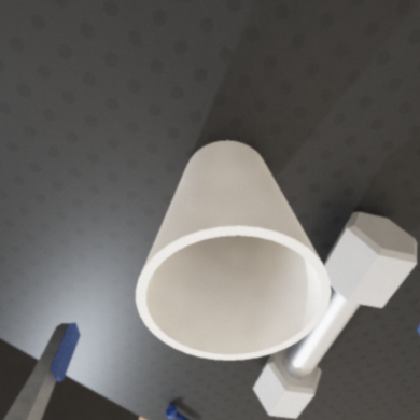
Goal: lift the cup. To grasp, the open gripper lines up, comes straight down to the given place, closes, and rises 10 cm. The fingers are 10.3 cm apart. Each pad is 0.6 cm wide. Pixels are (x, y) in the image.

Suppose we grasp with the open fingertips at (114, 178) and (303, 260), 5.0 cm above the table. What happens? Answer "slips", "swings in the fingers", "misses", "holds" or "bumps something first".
holds
